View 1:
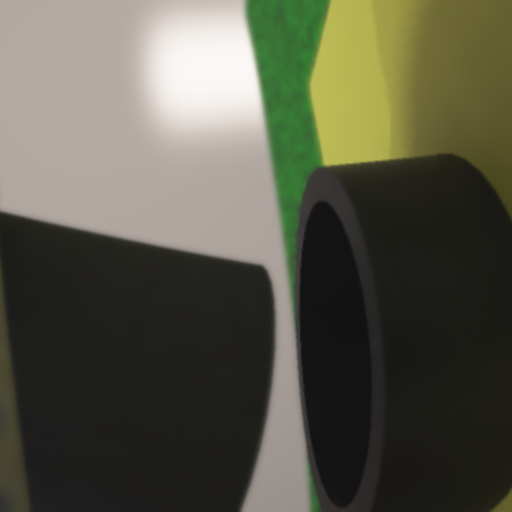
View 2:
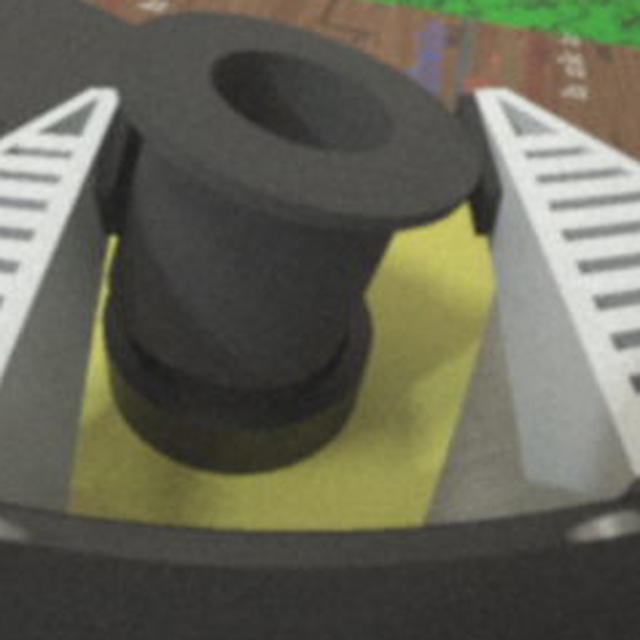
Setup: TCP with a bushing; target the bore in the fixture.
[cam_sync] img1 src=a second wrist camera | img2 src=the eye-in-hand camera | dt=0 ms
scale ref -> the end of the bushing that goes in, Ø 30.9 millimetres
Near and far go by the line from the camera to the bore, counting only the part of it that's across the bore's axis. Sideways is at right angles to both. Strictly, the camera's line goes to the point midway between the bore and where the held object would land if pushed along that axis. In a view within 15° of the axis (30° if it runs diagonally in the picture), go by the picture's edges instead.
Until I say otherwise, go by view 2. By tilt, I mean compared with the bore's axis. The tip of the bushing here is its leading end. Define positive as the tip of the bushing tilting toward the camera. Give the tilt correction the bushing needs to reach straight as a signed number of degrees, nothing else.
-8
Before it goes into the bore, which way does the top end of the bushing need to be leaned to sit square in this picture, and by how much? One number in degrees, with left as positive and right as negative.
13°
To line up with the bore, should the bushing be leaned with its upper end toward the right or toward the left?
Its upper end should be leaned toward the left.
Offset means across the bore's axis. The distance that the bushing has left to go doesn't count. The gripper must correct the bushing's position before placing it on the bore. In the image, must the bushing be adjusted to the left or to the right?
To the right
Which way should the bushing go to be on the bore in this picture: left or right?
right
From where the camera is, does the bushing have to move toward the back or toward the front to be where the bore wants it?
back
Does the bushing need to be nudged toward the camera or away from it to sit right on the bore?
Away from it
